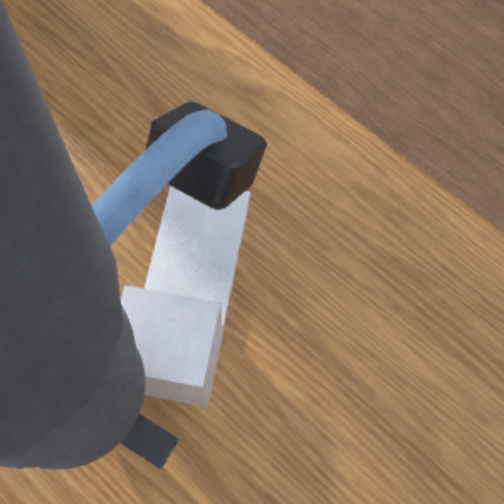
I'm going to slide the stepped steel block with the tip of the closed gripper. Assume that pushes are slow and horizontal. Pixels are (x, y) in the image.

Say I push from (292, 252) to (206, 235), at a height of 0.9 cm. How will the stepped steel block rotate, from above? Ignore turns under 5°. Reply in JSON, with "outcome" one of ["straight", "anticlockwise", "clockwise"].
{"outcome": "anticlockwise"}

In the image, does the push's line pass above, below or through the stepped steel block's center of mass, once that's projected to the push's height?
Above it

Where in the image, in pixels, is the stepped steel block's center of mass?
(177, 318)

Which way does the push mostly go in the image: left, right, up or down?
left
